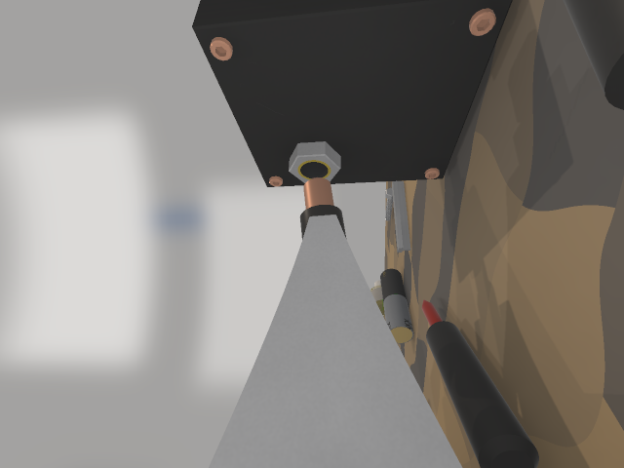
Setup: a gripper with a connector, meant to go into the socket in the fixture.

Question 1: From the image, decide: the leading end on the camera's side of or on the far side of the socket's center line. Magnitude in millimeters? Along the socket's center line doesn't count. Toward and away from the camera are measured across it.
Far side, 0.1 mm
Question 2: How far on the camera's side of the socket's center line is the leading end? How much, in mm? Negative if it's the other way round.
-0.1
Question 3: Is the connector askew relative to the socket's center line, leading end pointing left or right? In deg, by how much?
Left, 8°
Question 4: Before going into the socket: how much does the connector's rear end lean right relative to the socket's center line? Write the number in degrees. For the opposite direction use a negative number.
8
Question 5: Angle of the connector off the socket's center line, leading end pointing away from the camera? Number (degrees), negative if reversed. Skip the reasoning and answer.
2
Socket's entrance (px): [314, 170]
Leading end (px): [316, 183]
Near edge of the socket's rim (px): [314, 161]
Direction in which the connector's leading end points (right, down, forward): [-0.11, -0.88, 0.46]
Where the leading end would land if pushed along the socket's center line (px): [317, 170]
